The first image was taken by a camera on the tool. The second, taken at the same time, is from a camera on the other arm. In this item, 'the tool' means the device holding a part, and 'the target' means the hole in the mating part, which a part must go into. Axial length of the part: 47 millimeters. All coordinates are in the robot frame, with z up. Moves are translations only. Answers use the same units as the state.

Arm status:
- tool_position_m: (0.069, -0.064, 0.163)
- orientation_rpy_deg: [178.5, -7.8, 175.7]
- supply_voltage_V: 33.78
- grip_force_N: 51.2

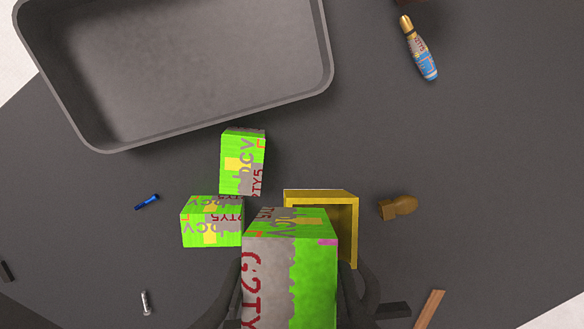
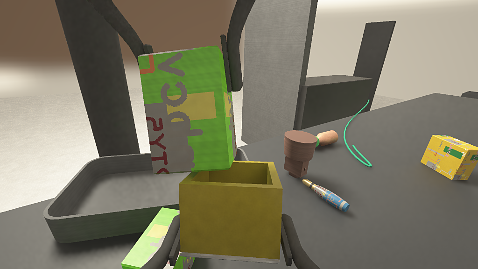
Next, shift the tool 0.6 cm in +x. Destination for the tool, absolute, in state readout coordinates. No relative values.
(0.075, -0.064, 0.163)

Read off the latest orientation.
[178.5, -7.8, 175.7]
